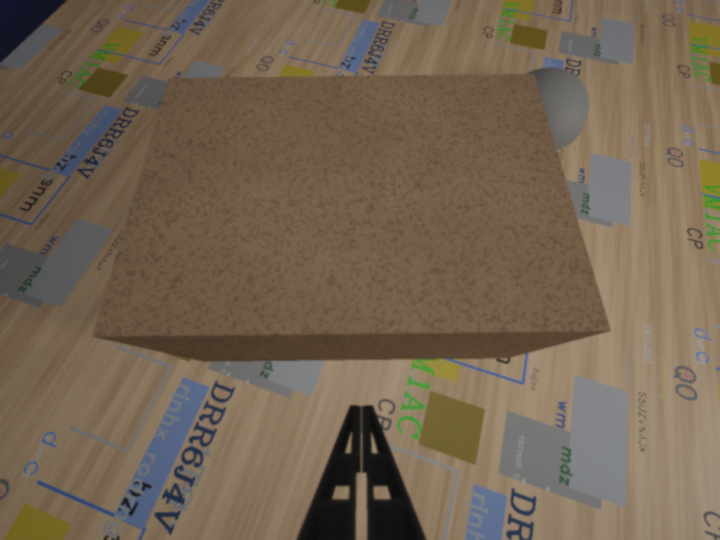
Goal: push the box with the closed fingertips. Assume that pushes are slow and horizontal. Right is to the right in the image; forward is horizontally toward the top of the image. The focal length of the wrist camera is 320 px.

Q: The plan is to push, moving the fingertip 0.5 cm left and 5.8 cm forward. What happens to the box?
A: It slides along with almost no turn.

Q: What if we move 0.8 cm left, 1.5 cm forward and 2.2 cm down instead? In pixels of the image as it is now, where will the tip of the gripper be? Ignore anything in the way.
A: (342, 372)

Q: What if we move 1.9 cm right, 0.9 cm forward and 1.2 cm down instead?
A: (409, 388)
